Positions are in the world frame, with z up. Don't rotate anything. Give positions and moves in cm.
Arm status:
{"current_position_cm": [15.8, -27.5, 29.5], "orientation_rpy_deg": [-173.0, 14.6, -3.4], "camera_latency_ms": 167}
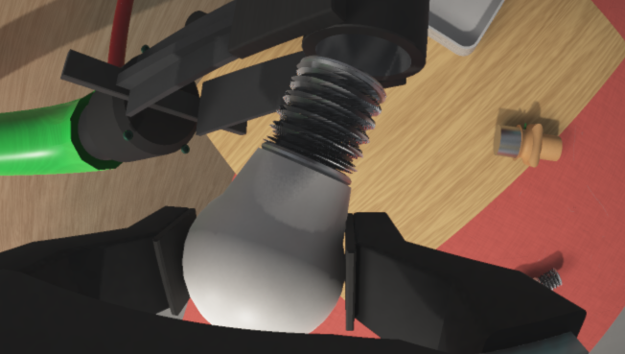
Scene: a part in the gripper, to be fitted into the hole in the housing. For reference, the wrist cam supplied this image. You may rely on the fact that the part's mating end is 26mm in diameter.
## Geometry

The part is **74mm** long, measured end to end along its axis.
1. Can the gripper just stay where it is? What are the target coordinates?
[15.8, -27.5, 29.5]
